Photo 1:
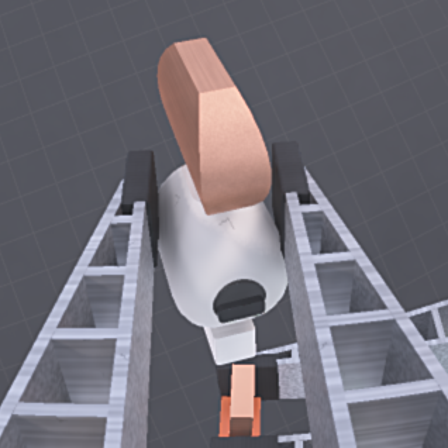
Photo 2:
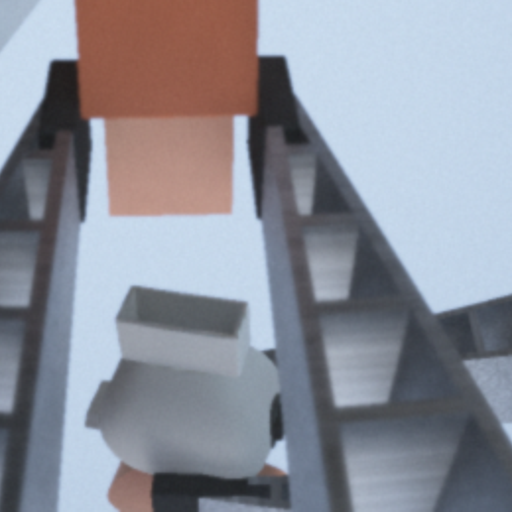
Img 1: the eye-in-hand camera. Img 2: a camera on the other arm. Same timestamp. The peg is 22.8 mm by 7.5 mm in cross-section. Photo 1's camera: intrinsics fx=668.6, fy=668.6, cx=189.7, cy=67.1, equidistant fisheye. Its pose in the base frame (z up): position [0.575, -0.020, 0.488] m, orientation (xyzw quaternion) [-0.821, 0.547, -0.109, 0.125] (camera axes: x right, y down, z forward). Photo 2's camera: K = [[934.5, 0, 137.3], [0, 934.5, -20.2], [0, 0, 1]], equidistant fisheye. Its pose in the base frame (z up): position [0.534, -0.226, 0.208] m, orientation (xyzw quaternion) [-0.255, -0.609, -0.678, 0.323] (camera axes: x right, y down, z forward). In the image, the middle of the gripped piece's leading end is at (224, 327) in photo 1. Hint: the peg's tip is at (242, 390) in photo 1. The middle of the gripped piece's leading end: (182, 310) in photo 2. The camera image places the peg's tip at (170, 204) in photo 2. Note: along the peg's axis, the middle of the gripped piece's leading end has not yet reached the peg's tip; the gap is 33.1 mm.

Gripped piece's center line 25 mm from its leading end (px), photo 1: (219, 269)
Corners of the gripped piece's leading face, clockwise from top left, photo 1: (194, 300), (230, 292), (256, 356), (216, 366)
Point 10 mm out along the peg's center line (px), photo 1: (244, 371)
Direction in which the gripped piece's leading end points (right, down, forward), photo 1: [0.08, 0.88, 0.47]
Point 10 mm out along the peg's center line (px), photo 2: (171, 246)
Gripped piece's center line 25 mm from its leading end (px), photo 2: (189, 384)
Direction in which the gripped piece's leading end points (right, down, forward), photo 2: [-0.10, -0.90, -0.43]
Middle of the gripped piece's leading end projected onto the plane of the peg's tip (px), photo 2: (181, 184)
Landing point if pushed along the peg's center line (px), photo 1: (222, 394)
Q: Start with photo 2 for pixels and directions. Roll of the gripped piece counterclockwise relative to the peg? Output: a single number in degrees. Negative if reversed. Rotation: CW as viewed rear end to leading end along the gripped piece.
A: 17
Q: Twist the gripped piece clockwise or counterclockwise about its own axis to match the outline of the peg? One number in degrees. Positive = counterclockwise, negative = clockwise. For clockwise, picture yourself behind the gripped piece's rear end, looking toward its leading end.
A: -17
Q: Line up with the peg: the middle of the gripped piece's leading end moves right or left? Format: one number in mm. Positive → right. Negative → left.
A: -2
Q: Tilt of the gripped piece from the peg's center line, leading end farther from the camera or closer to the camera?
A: Closer
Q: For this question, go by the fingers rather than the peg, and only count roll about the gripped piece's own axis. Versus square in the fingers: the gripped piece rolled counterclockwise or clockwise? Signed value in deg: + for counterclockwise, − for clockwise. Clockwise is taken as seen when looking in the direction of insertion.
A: 13
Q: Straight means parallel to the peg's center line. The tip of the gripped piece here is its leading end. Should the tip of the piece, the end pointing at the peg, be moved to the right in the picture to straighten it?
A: Yes
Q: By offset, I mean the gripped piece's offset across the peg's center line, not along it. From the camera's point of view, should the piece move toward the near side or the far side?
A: Toward the near side.
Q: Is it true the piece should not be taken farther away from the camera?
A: Yes
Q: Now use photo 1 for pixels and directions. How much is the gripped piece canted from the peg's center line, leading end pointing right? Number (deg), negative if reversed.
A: 4
